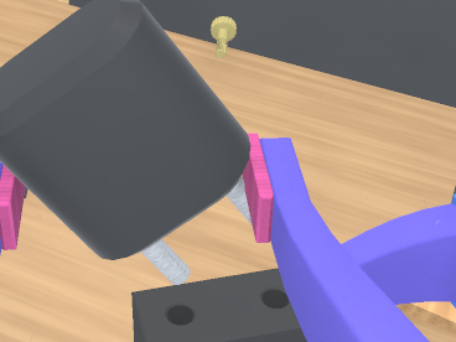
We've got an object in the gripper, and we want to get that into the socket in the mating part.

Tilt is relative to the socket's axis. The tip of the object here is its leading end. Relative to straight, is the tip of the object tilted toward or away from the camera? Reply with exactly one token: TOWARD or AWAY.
AWAY
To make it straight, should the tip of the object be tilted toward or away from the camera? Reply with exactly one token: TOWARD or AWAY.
TOWARD
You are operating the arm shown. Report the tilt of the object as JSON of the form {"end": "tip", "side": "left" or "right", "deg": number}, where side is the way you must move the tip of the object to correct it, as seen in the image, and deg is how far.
{"end": "tip", "side": "left", "deg": 32}
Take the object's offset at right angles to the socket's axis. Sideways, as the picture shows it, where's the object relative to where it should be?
Too far left
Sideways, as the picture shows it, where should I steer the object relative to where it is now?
Further right
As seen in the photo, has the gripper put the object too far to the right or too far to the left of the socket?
It has put it too far to the left.
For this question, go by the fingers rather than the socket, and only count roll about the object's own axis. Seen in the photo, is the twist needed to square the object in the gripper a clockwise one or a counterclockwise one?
It's a clockwise twist.
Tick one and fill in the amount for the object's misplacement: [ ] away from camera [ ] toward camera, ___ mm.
Away from camera, 1.4 mm
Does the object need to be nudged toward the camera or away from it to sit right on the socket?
Toward it
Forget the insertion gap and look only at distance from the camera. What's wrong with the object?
Too far from the camera.
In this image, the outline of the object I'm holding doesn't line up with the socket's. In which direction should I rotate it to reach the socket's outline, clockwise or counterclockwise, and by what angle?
Counterclockwise, 3°.
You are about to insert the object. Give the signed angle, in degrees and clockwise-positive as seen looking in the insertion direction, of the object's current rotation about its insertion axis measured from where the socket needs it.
+3°
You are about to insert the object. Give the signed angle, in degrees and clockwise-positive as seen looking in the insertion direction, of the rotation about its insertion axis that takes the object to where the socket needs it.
-3°
